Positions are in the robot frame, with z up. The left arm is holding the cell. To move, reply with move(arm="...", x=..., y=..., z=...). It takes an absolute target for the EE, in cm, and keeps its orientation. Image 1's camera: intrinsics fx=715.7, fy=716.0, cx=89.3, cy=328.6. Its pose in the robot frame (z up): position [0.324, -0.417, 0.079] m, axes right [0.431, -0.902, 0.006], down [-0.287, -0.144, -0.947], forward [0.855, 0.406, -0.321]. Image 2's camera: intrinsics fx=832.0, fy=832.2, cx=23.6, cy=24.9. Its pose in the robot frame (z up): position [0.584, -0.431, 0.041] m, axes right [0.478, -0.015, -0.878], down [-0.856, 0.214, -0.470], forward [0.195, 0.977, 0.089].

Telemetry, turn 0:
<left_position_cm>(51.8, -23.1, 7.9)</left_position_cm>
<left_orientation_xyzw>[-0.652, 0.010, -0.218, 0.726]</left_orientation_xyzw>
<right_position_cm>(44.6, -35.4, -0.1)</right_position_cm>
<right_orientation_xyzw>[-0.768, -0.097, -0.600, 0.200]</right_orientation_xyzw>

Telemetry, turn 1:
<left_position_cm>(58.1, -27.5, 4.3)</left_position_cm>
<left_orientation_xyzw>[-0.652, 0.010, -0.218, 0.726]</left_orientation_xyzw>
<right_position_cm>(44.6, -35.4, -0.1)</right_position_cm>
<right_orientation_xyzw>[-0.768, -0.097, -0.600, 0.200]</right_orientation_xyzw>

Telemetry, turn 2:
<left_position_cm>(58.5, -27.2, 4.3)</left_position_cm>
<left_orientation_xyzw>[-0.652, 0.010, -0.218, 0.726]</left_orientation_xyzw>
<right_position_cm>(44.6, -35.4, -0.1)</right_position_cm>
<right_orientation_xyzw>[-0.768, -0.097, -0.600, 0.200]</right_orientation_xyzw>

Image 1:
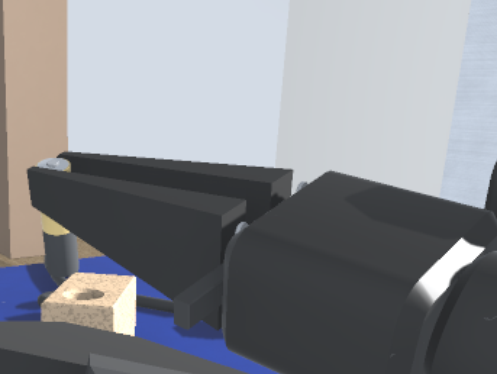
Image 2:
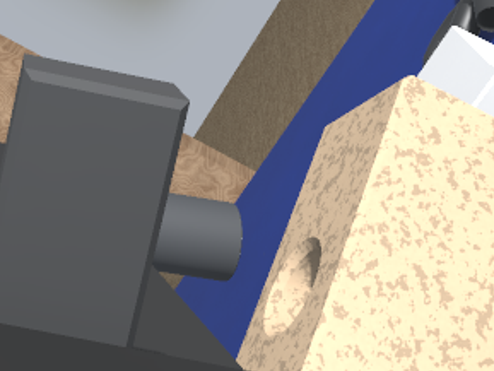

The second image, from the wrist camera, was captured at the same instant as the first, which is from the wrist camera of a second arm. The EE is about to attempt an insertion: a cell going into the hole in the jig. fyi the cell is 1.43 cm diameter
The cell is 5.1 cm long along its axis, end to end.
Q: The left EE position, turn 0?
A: (51.8, -23.1, 7.9)
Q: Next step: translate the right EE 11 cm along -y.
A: move(arm="right", x=44.6, y=-46.4, z=-0.1)
